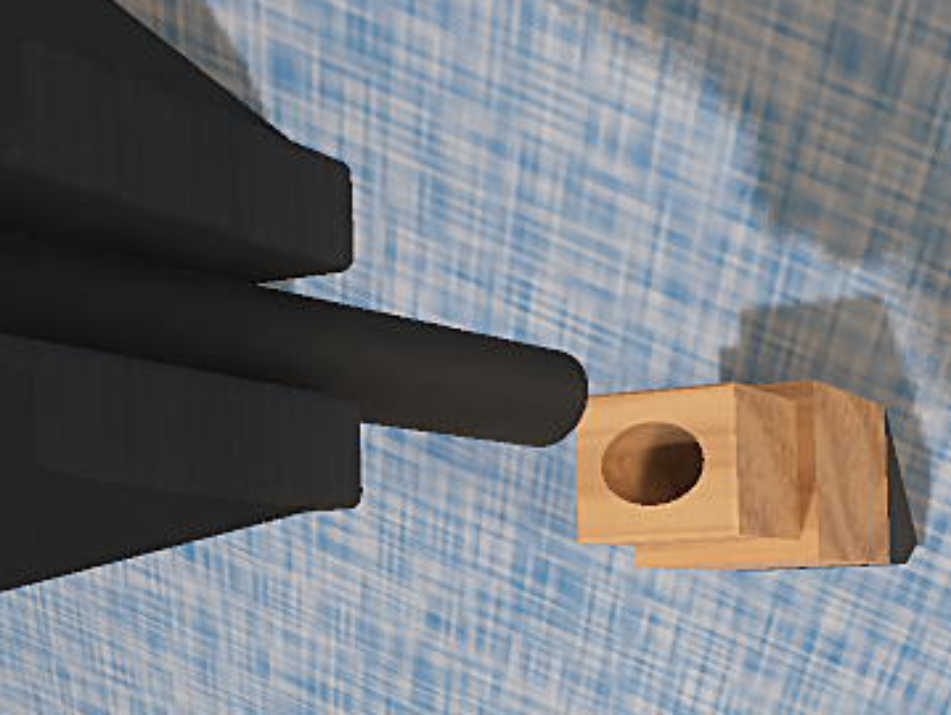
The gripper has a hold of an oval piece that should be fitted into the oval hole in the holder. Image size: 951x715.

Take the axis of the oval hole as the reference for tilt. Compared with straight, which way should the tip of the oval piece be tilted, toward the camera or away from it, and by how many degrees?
Away from the camera, 18°
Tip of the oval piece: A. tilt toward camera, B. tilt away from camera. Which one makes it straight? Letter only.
B
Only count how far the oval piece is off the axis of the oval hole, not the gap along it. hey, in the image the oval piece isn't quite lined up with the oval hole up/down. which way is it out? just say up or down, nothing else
up
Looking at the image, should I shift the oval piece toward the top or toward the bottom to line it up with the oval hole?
Shift it toward the bottom of the image.
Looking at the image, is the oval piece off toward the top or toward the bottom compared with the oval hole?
It's off toward the top of the image.
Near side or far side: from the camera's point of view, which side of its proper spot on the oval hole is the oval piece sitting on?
Near side
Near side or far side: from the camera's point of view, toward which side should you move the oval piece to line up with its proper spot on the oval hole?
Far side
